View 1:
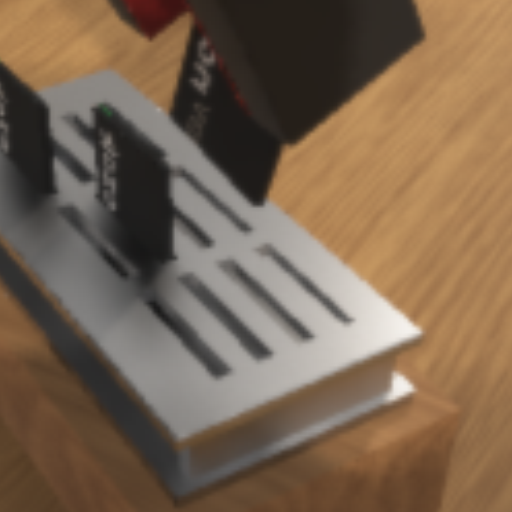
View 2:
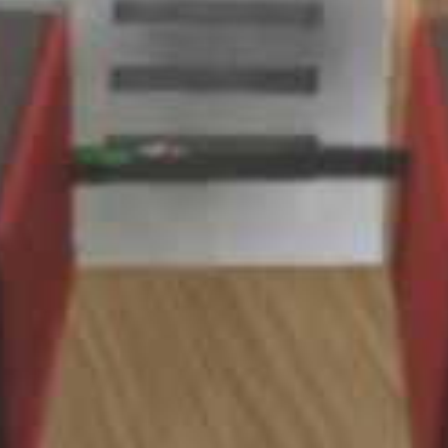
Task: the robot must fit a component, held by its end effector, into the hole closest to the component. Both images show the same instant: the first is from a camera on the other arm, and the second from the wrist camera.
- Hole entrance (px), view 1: (223, 314)
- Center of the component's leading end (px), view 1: (214, 160)
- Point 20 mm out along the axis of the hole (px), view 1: (224, 214)
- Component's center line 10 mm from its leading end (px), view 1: (230, 103)
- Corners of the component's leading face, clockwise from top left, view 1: (168, 117), (179, 116), (264, 206), (252, 208)
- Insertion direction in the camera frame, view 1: [0.06, 0.71, 0.70]
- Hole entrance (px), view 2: (214, 81)
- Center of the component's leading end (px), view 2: (204, 156)
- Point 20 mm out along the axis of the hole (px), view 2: (209, 114)
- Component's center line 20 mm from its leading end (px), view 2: (229, 161)
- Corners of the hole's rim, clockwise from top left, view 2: (107, 65), (321, 68), (320, 96), (106, 94)
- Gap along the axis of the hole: 30.6 mm
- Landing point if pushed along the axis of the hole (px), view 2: (213, 96)
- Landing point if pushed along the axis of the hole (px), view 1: (214, 318)

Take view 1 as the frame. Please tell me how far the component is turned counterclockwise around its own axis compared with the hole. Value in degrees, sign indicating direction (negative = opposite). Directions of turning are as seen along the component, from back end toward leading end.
0

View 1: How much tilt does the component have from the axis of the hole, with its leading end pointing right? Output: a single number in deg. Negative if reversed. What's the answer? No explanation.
-14

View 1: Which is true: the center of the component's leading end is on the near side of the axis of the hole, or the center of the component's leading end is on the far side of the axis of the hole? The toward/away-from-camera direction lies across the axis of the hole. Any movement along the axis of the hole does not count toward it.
Near side

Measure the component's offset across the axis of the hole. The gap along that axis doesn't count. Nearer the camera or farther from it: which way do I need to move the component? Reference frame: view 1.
Farther from it.
